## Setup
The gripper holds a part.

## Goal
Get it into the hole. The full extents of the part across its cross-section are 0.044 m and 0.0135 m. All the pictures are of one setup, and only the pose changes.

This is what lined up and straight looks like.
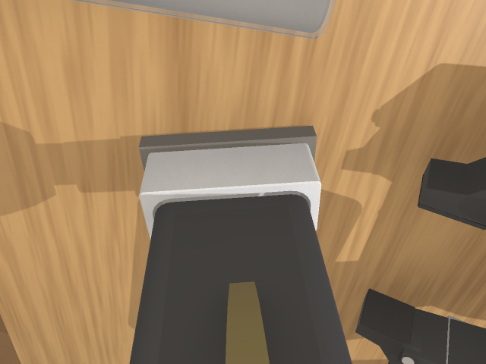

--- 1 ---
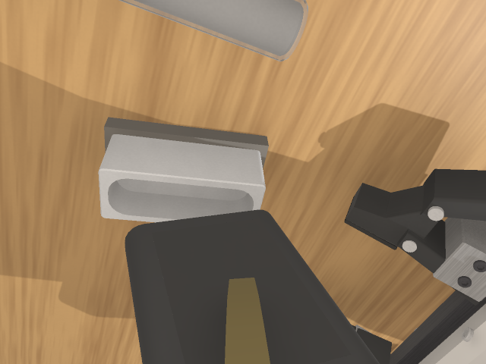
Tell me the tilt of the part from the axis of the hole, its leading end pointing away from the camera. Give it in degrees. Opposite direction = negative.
11

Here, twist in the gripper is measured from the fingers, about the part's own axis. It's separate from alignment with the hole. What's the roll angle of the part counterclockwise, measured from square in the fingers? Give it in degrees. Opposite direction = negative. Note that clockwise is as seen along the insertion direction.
-10

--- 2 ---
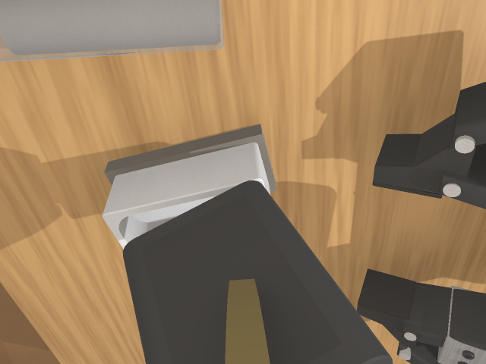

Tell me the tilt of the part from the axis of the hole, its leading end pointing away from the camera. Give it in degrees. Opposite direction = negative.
5

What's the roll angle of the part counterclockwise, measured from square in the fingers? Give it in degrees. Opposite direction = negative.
15

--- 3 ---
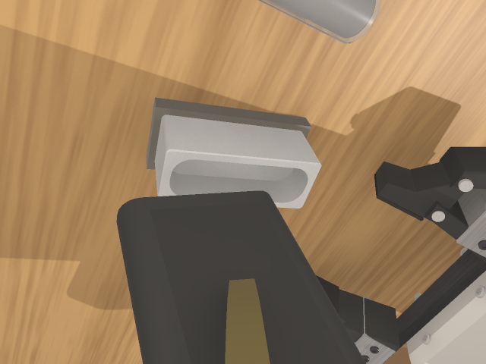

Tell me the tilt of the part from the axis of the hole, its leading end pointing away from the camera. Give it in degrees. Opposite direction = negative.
-5

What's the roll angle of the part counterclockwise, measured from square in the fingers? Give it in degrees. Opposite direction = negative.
-15
